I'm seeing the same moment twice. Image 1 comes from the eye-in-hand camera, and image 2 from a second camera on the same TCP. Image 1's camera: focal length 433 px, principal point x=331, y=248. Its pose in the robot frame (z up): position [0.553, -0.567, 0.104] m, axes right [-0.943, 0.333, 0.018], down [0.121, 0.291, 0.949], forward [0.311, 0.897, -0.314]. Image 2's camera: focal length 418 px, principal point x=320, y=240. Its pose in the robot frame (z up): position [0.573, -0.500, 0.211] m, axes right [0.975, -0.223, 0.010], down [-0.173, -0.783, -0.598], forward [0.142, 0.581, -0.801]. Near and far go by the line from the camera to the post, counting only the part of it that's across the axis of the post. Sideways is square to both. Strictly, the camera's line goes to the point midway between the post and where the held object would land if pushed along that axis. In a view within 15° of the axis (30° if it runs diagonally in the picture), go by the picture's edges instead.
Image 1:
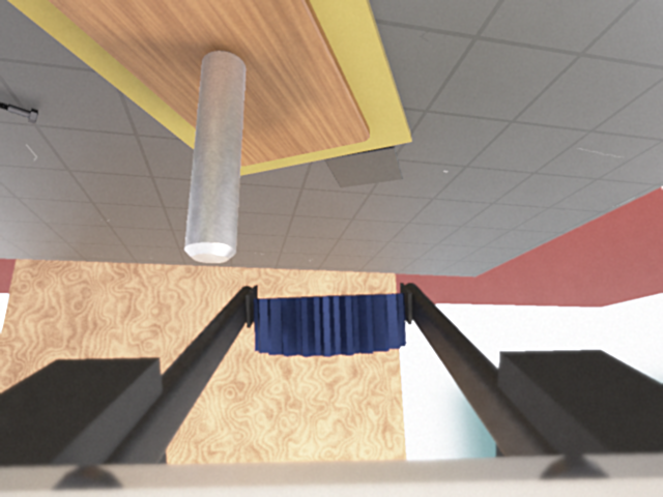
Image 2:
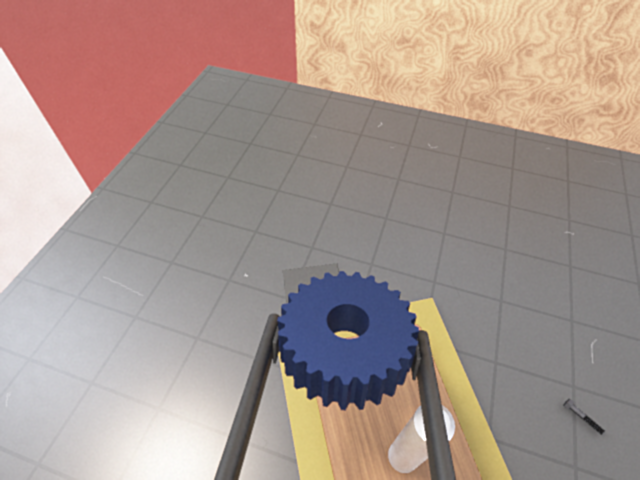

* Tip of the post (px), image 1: x=210, y=258

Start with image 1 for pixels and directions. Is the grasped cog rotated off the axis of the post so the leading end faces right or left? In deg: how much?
Left, 3°

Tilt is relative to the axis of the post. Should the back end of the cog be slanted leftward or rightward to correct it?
It should be slanted leftward.
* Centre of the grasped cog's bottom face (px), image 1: x=328, y=295

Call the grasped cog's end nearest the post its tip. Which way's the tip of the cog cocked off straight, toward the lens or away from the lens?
Toward

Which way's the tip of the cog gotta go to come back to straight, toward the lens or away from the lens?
Away
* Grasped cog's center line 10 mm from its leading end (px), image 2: x=347, y=329
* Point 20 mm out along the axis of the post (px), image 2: x=452, y=403
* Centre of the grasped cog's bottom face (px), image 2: x=345, y=347
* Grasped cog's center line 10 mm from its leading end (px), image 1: x=330, y=330
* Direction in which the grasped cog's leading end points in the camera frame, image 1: [-0.04, -0.99, 0.10]
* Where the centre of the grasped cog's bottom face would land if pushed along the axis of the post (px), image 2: x=344, y=355
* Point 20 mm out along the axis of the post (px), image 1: x=204, y=336
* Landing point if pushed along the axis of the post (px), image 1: x=328, y=274

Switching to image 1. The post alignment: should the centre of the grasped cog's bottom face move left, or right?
Left

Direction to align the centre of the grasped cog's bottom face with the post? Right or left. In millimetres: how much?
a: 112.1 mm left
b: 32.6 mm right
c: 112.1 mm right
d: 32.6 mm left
d
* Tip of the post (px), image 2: x=435, y=421
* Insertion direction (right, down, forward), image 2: [-0.01, 0.60, 0.80]

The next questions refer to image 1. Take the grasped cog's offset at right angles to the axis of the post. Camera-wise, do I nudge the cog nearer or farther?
nearer

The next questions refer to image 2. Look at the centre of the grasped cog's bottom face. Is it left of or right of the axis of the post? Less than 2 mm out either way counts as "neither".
Left

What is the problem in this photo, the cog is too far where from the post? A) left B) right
A

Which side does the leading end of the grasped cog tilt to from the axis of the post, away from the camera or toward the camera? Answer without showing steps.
Toward
